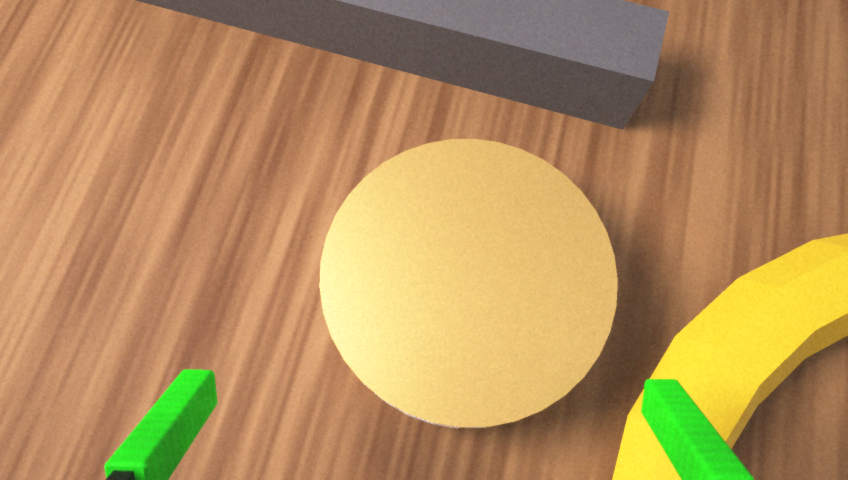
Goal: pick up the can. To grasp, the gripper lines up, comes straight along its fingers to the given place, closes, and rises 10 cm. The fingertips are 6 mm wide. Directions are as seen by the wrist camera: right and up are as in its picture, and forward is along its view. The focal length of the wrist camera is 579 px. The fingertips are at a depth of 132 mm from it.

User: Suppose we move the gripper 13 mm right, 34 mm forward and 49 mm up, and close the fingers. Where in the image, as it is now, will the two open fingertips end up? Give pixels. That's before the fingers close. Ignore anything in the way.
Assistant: (303, 187) and (641, 192)

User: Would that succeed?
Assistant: No
